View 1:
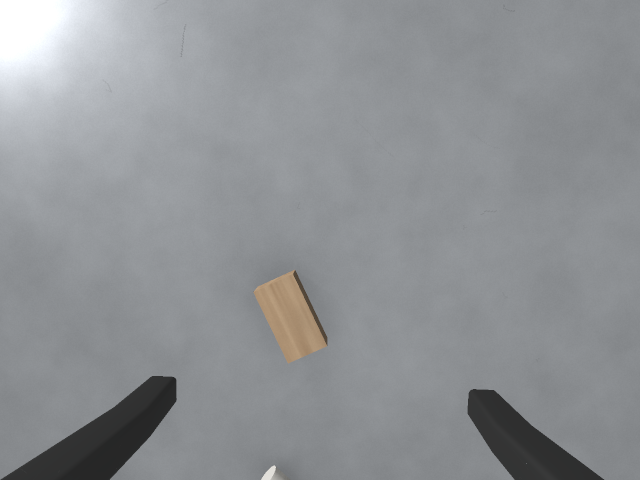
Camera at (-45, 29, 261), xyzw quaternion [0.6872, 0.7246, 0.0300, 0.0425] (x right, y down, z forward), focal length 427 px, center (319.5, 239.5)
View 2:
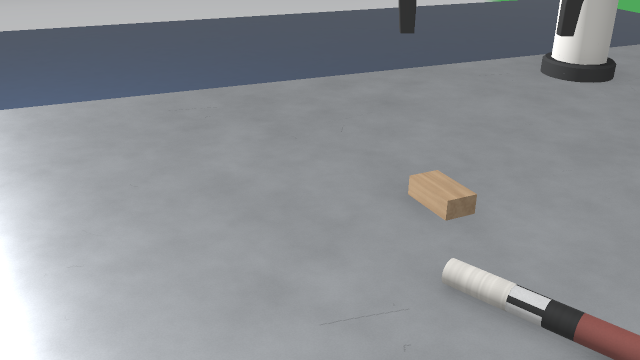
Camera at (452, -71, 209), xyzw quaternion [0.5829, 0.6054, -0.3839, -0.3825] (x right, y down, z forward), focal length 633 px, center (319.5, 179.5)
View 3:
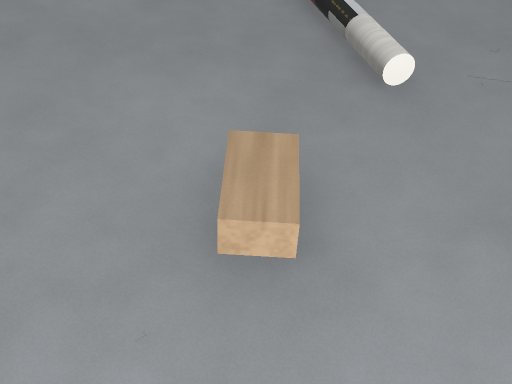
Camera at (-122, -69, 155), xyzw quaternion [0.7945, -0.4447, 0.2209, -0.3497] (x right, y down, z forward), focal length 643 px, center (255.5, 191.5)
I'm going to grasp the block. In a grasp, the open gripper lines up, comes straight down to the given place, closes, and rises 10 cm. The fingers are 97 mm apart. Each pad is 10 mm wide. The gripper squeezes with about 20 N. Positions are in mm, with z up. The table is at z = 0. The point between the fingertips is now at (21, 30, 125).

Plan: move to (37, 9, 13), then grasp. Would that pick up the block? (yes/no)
yes

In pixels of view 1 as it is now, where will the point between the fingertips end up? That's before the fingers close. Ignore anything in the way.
(288, 332)

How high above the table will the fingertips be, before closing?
13 mm

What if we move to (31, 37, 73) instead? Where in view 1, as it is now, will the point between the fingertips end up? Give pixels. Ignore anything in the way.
(337, 364)

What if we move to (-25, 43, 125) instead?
(370, 261)

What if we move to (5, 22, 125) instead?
(299, 348)

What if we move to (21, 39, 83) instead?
(345, 352)
